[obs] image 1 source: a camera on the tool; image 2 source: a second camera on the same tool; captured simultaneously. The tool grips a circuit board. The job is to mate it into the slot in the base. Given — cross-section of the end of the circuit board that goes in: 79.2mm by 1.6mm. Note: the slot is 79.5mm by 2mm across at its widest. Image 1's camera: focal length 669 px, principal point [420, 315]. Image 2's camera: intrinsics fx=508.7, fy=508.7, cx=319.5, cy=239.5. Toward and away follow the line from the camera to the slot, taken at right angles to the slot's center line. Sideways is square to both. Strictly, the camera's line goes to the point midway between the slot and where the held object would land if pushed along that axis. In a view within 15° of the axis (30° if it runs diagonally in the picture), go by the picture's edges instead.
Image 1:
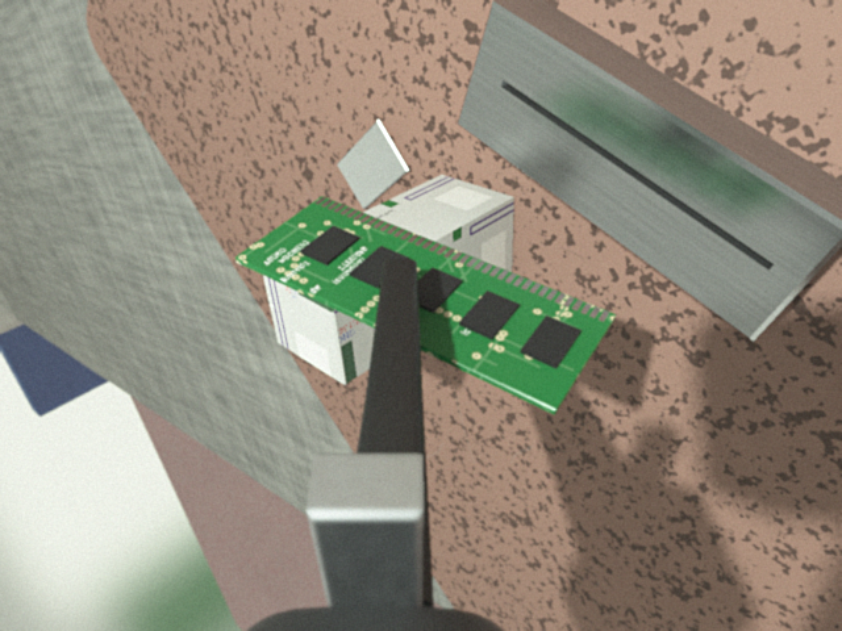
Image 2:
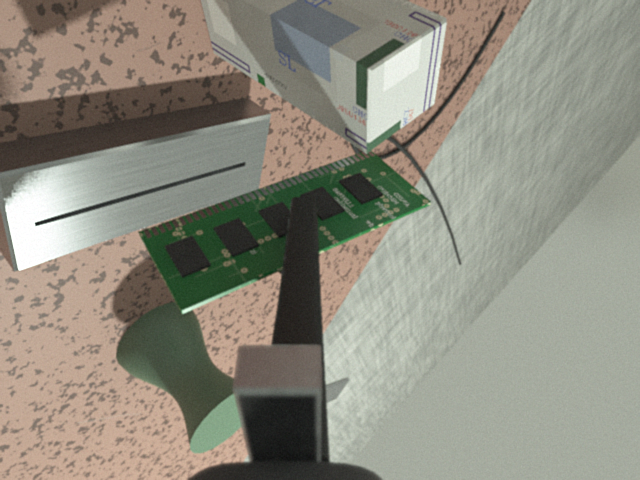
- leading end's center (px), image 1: [455, 251]
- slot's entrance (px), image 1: [624, 167]
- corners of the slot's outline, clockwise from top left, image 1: [507, 82], [768, 260], [763, 266], [504, 89]
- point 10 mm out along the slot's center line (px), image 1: [602, 180]
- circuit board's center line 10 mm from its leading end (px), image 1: [433, 273]
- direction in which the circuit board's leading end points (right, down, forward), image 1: [0.54, -0.56, 0.63]
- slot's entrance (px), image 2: [155, 189]
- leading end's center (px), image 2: [265, 187]
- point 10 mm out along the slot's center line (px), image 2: [170, 205]
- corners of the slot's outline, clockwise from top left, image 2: [39, 220], [242, 162], [242, 166], [39, 225]
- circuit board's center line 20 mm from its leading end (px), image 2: [298, 226]
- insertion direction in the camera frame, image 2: [-0.69, -0.56, 0.46]
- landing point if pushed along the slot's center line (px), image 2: [194, 130]
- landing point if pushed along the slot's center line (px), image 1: [549, 196]
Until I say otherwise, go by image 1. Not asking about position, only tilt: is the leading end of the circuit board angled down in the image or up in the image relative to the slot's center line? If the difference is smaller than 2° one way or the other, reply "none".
up
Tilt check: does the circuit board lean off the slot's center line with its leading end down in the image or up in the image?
up
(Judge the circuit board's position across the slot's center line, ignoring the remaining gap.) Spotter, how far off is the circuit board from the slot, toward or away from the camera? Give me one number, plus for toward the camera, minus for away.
-24 mm
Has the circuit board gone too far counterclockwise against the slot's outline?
Yes
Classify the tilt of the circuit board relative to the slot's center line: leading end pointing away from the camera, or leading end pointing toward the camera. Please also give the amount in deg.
5° away
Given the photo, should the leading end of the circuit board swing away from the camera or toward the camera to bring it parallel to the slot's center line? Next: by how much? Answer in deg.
5° toward
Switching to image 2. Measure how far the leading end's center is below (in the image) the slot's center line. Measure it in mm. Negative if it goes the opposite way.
-24
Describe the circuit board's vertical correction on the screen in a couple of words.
Move it down
